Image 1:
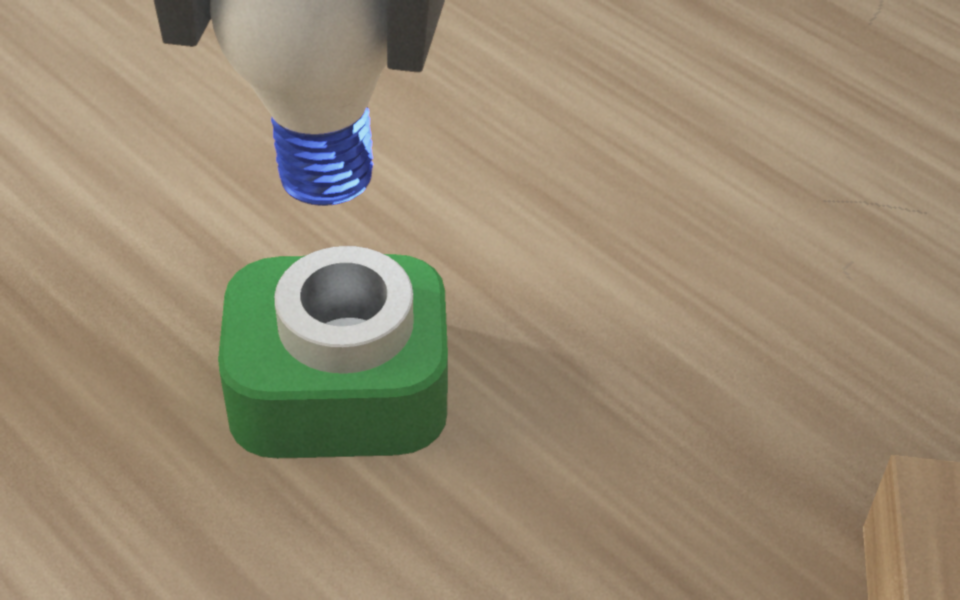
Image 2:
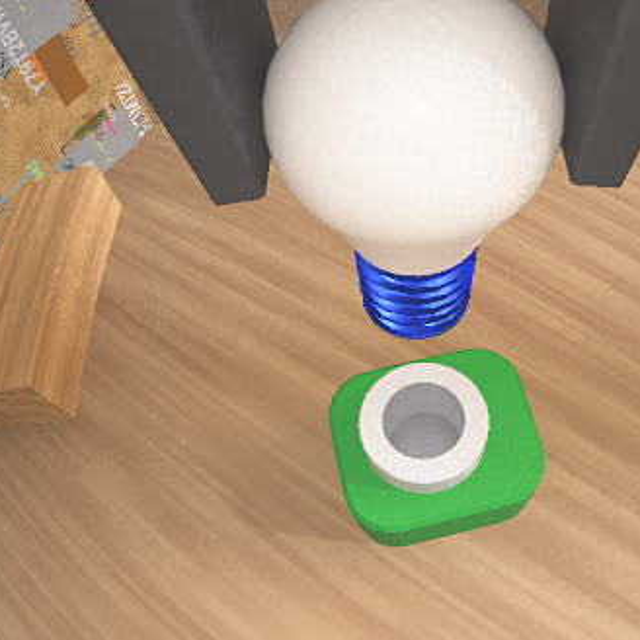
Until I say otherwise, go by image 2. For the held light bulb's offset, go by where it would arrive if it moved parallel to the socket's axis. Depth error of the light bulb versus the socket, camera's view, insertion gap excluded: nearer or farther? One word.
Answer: farther
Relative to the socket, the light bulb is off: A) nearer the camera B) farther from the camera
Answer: B
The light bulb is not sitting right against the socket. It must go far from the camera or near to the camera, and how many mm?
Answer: Near to the camera, by 6 mm.
